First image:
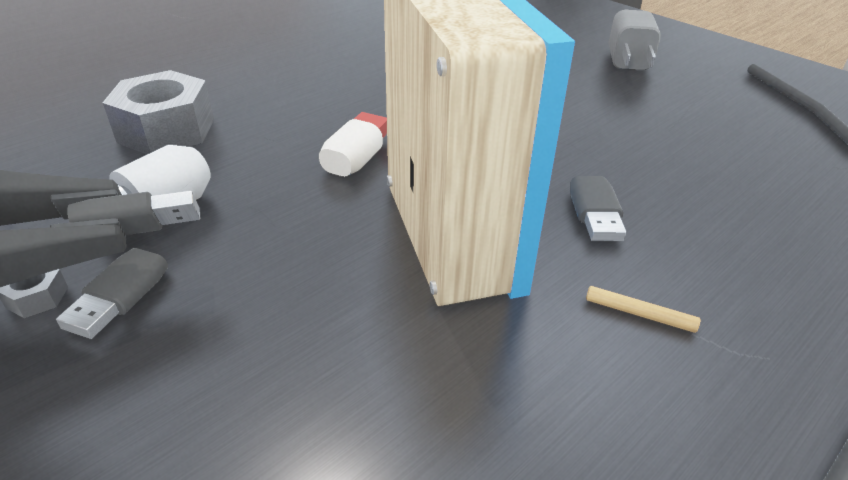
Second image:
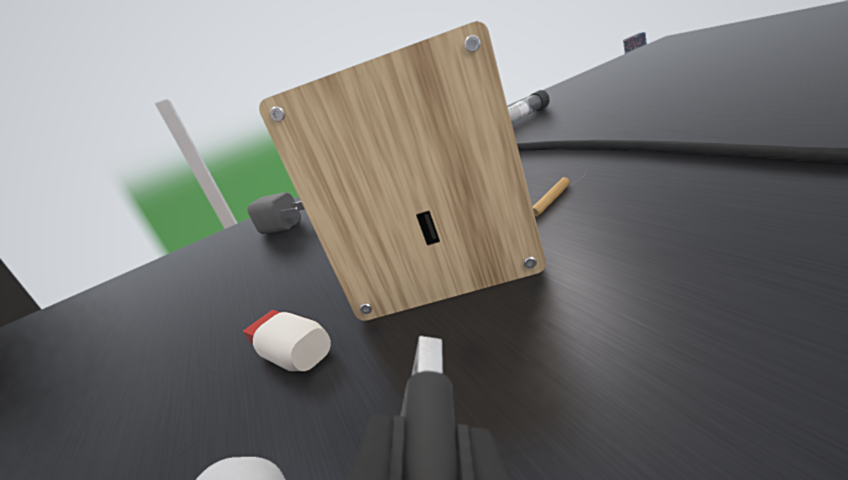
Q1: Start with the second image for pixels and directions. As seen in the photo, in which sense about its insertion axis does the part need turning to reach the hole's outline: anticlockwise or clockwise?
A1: anticlockwise
